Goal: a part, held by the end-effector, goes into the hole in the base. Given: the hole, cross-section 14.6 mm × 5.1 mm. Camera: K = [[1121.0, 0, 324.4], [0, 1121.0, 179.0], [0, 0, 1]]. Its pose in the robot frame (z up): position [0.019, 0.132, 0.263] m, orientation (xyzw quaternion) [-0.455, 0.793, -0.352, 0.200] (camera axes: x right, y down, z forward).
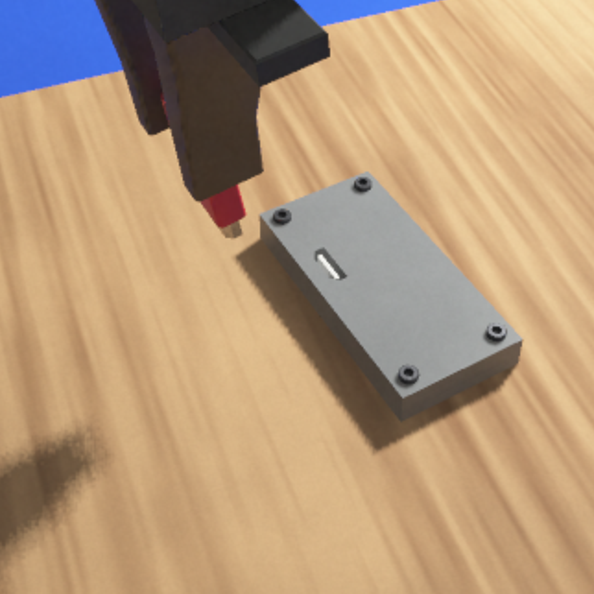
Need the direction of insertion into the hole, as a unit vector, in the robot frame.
[0.00, 0.00, -1.00]
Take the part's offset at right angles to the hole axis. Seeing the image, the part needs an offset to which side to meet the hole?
The right
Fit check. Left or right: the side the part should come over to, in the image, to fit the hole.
Right
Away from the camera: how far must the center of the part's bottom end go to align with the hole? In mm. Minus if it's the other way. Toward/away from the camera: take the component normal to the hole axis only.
+15.2
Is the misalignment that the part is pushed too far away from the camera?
No
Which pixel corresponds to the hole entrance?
(328,264)
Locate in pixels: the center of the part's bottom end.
(224,223)
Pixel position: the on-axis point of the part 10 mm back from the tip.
(217,199)
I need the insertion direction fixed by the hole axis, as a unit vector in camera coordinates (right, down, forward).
[0.00, 0.74, 0.67]
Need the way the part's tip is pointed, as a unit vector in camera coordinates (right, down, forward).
[0.14, 0.69, 0.71]
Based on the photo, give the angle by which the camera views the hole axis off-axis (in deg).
43 degrees
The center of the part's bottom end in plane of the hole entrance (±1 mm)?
No
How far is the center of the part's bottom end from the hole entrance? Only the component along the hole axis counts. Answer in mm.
34.3 mm
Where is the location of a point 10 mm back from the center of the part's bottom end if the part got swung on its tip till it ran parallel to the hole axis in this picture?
(222,197)
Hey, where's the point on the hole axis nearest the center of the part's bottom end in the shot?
(329,182)
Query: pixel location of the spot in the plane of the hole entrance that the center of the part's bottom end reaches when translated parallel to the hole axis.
(231,306)
